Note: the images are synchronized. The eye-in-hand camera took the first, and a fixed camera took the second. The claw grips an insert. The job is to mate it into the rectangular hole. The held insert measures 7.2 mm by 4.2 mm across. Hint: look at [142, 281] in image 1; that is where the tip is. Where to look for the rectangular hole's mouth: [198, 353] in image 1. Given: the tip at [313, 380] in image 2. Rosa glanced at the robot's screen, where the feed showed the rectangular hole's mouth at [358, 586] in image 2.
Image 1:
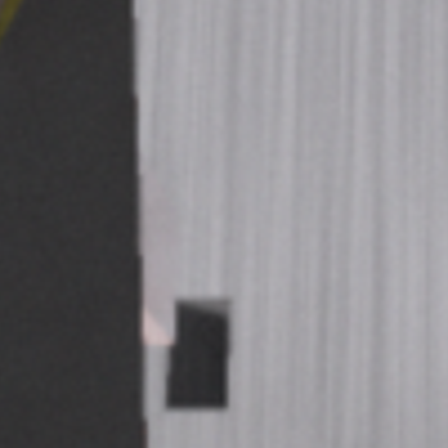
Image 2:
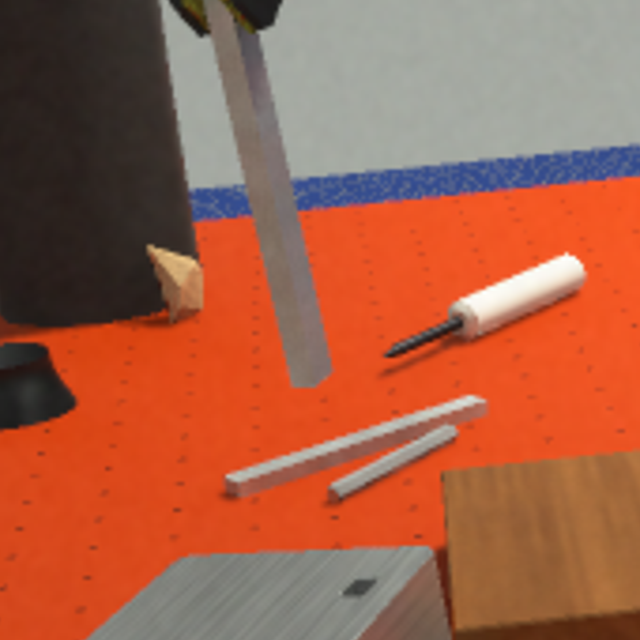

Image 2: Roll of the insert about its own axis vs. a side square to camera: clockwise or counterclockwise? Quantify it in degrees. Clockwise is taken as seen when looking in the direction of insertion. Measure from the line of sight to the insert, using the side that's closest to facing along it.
Can't tell exactly from this view: somewhere between 45° clockwise and 6° clockwise. A closer look or another angle would help.
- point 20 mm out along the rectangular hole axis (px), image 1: [169, 316]
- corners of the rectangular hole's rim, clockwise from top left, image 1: [170, 298], [231, 298], [227, 409], [164, 409]
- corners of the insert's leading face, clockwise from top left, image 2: [292, 388], [309, 374], [333, 372], [316, 387]
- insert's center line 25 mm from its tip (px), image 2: [278, 226]
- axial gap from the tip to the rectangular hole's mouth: 36.1 mm
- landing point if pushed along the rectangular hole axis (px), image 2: [358, 586]
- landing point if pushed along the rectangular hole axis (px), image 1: [198, 353]
